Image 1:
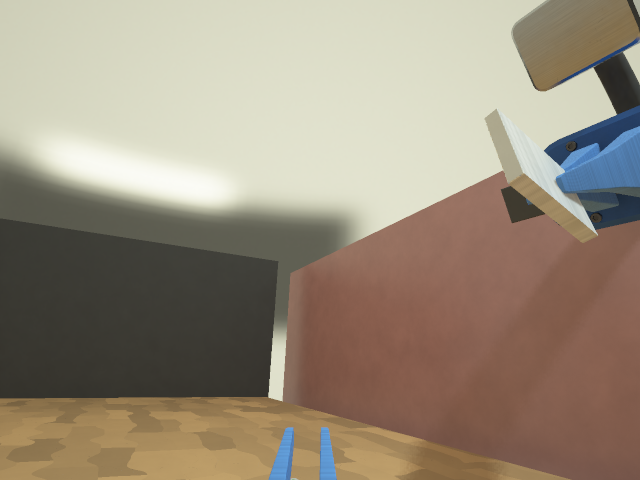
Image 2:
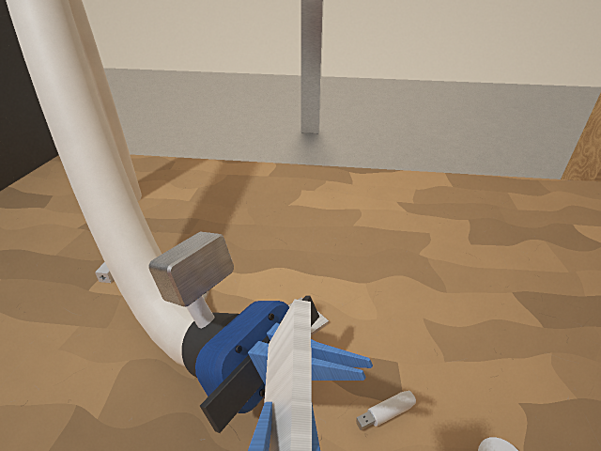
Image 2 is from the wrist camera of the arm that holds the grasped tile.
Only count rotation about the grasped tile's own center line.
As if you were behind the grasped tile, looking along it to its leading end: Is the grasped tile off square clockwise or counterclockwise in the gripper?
clockwise
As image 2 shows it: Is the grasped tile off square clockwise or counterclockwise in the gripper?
clockwise
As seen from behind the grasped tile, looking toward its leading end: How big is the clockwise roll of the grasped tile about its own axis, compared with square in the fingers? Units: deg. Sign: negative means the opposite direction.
18
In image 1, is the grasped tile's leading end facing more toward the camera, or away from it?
toward
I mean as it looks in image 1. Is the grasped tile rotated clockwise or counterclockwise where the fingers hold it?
counterclockwise
